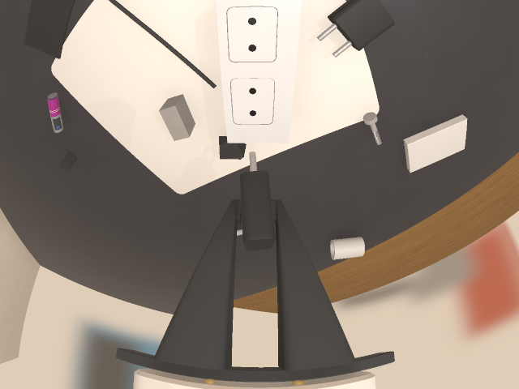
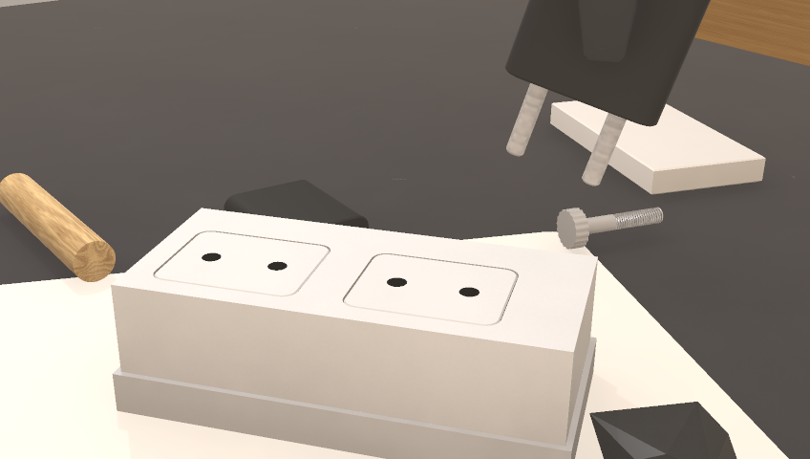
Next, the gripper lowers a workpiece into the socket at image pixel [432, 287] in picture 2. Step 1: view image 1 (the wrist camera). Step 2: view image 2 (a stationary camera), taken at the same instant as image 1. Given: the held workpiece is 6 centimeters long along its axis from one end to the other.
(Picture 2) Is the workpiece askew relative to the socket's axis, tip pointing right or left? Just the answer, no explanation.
left
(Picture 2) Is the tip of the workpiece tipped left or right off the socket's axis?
left
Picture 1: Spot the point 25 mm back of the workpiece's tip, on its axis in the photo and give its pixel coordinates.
(254, 192)
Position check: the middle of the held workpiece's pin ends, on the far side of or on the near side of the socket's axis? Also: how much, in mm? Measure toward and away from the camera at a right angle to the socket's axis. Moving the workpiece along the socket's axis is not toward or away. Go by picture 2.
4.5 mm to the near side
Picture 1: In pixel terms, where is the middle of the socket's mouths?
(252, 102)
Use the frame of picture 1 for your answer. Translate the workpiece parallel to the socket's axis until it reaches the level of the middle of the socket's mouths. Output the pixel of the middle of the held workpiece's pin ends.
(253, 132)
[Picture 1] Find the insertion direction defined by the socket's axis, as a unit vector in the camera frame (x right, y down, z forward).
[0.00, -0.76, 0.65]
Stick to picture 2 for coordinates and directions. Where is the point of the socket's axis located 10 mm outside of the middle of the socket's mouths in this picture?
(433, 251)
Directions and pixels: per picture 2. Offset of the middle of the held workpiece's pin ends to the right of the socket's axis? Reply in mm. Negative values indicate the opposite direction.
27.6
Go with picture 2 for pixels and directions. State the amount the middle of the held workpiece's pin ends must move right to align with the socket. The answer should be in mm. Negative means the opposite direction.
-27.6
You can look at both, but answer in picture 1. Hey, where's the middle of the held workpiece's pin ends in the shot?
(252, 160)
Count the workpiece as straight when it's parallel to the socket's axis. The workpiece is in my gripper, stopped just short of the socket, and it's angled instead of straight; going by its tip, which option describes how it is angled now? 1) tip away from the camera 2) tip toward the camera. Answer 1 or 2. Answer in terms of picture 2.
2
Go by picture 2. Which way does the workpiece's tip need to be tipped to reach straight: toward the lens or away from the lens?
Away from the lens, by 2°.
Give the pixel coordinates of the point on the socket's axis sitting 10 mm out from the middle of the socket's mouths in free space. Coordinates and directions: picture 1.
(252, 108)
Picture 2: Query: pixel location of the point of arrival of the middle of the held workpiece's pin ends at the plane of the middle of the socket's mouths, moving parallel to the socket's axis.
(542, 300)
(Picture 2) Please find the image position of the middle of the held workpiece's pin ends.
(551, 167)
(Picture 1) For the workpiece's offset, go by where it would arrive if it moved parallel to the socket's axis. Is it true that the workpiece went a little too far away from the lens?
Yes
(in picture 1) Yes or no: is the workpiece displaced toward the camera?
No
